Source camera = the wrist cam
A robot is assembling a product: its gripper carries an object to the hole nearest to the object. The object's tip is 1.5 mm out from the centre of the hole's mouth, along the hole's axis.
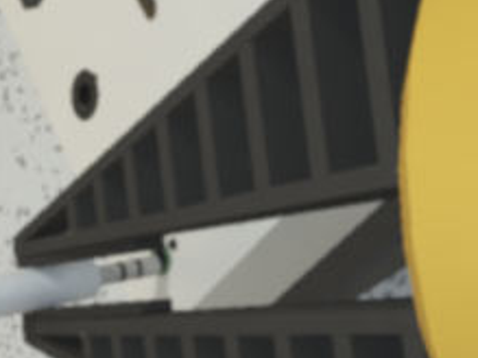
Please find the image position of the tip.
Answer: (156, 264)
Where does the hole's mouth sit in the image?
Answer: (160, 259)
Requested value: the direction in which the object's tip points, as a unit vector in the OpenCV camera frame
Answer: [0.86, -0.15, 0.48]
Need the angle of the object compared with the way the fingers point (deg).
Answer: 90°
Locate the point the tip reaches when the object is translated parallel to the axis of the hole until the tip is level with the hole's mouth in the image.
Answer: (163, 263)
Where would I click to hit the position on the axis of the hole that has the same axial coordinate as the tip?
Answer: (153, 259)
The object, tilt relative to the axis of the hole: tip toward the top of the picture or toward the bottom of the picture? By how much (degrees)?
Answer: up, 4°
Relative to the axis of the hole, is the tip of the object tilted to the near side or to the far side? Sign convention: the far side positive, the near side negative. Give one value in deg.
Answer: 0
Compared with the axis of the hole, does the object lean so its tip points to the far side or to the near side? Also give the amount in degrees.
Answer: 0°
